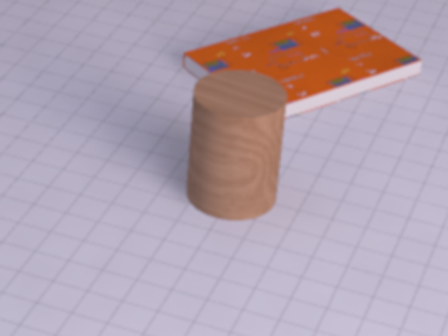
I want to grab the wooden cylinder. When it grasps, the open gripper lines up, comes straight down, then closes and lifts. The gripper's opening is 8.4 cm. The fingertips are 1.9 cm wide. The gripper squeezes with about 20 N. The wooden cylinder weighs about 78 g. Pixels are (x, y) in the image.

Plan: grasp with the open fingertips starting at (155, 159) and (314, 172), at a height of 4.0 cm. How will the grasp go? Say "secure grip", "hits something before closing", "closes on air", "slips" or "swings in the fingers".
slips
